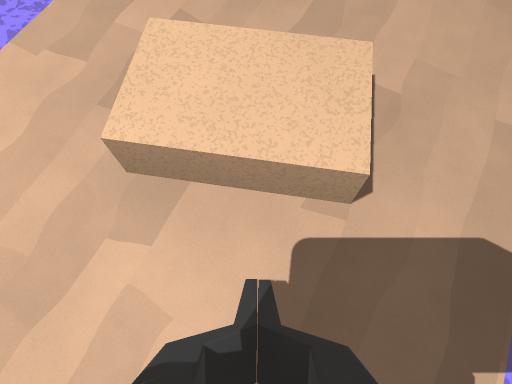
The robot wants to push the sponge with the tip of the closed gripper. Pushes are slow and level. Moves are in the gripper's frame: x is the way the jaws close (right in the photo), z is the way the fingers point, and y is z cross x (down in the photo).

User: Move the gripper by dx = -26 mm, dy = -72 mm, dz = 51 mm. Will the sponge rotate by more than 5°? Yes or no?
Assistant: Yes

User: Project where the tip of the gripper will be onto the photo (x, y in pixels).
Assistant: [202, 94]

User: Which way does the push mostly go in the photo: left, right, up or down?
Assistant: up

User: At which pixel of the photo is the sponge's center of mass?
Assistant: [247, 108]

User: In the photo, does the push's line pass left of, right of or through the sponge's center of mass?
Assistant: Left of it

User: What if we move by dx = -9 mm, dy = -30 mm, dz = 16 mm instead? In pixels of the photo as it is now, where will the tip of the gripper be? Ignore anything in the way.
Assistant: [234, 206]

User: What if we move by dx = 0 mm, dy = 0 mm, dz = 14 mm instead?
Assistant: [258, 283]

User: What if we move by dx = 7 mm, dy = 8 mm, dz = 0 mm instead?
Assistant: [278, 324]

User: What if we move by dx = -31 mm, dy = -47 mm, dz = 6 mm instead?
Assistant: [163, 162]

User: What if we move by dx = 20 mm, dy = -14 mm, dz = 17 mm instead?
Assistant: [312, 247]
